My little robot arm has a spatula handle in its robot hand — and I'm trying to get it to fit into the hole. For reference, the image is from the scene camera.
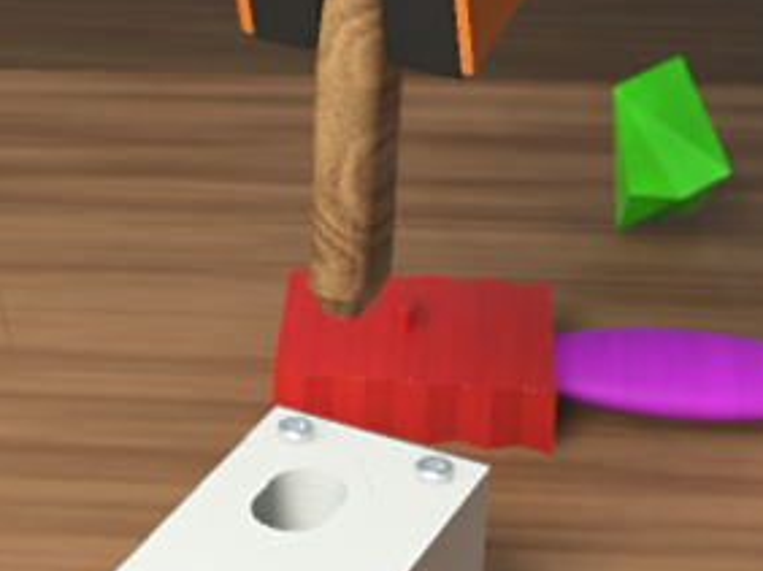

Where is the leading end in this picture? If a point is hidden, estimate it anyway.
(349, 305)
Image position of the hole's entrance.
(299, 499)
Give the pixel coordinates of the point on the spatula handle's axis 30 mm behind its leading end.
(359, 87)
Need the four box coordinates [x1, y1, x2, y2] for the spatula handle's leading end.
[324, 292, 374, 319]
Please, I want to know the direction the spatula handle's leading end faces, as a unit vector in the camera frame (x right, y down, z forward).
[0.02, 0.93, 0.36]
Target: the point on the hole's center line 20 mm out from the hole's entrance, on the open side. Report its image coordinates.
(302, 365)
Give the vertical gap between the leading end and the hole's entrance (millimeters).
26 mm
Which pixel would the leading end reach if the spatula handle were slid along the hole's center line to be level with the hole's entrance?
(343, 477)
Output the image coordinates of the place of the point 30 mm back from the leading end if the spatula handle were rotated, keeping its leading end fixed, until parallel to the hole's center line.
(357, 90)
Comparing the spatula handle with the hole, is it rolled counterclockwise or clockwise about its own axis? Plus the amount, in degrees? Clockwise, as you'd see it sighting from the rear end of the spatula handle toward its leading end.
0°
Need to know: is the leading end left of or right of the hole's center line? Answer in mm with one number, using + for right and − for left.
6
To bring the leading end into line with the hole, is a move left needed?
Yes
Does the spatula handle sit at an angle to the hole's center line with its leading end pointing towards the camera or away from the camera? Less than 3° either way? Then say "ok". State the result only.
ok
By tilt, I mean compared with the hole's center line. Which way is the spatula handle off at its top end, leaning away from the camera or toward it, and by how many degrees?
Away from the camera, 2°
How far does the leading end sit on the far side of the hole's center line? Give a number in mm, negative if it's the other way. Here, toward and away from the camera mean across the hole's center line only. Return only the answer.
6
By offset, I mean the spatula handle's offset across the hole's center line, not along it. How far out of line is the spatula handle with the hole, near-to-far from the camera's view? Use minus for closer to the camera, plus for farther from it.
+6 mm
